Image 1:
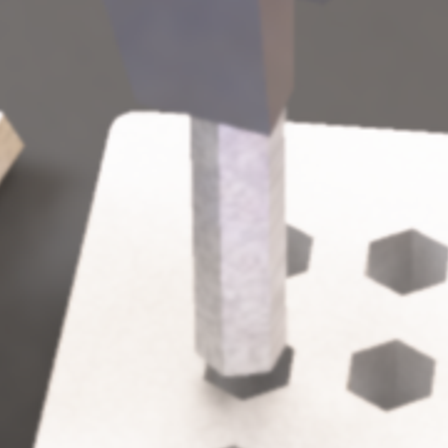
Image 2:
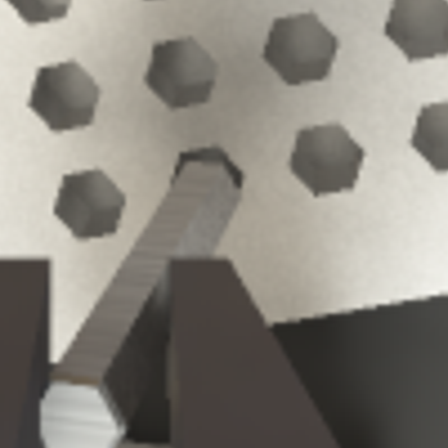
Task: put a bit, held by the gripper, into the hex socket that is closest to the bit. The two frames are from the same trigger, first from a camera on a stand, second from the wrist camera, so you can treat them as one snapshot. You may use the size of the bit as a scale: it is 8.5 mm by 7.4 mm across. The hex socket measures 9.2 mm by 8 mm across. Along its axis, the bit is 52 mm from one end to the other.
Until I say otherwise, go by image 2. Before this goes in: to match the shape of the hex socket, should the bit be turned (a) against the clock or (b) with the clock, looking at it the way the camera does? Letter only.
a
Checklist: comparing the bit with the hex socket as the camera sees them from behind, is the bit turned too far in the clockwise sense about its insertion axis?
Yes
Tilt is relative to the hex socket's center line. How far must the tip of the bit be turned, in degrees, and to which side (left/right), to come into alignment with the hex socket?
6.1 degrees, left
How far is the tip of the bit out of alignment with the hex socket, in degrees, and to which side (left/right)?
6.1 degrees, right
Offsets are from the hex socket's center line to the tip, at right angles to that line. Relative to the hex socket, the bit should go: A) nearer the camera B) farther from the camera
A
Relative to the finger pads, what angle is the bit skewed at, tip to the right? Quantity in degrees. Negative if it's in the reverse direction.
14.6
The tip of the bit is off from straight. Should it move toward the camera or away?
away
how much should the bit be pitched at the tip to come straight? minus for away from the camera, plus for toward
-3.5°
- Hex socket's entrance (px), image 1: (249, 363)
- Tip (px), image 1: (241, 351)
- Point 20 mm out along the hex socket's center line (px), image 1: (243, 211)
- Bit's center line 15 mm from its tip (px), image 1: (238, 223)
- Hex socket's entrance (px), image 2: (206, 182)
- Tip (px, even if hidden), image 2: (206, 192)
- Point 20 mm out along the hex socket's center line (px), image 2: (190, 244)
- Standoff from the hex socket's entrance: 1.5 mm
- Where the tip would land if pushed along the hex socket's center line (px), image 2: (207, 188)
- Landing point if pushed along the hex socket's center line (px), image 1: (241, 362)
